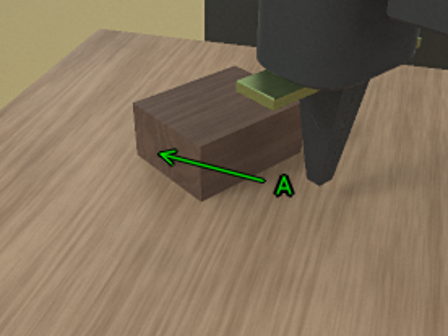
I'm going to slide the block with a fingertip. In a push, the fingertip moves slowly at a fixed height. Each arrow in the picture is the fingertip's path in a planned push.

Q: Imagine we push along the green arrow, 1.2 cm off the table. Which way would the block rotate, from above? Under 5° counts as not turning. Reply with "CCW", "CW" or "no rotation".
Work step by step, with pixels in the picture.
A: The push goes from [263, 180] to [160, 154].
In the picture, it goes mostly left.
The center of mass is at [219, 128]. Projected to the push's height, it's at [219, 136].
The push's line passes below the center of mass.
Pushing left, below the center of mass, turns it clockwise.
Answer: CW
